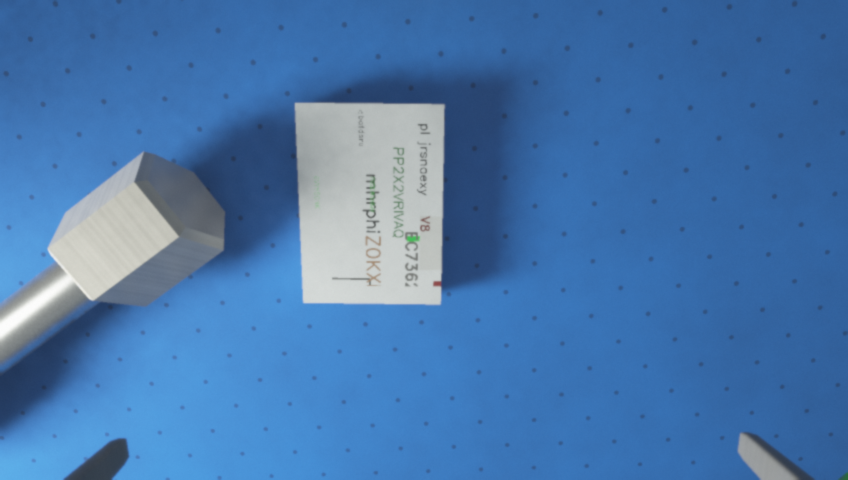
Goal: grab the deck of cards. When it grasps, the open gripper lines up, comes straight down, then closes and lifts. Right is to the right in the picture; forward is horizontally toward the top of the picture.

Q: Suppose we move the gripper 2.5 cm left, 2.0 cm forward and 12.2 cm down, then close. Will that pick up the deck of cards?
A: No.
